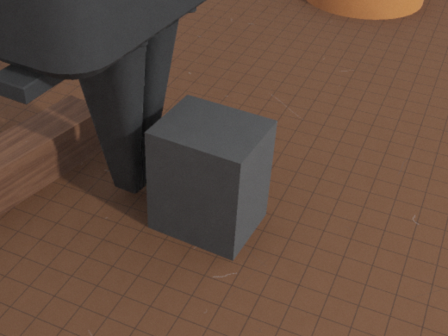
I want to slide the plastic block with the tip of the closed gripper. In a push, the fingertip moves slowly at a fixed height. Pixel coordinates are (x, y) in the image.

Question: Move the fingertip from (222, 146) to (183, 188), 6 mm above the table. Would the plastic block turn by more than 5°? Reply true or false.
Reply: true
